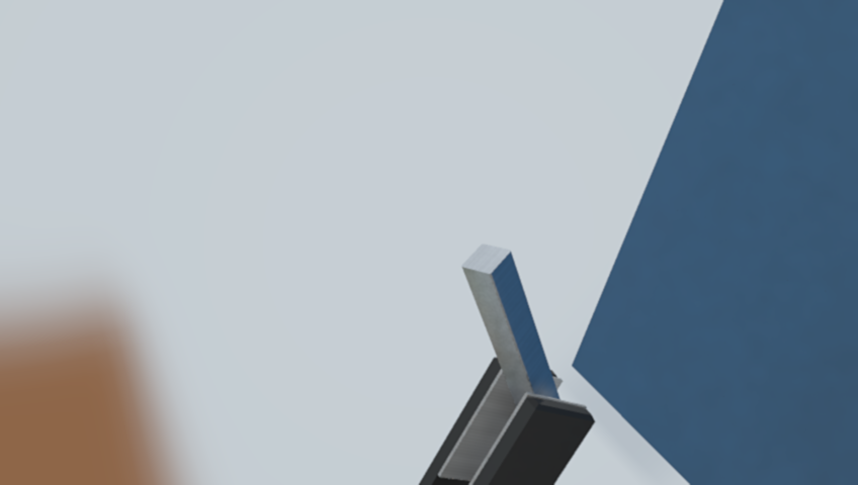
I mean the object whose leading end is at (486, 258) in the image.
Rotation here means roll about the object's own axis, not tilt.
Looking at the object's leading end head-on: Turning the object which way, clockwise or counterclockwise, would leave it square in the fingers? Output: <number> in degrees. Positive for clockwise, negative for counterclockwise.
+27
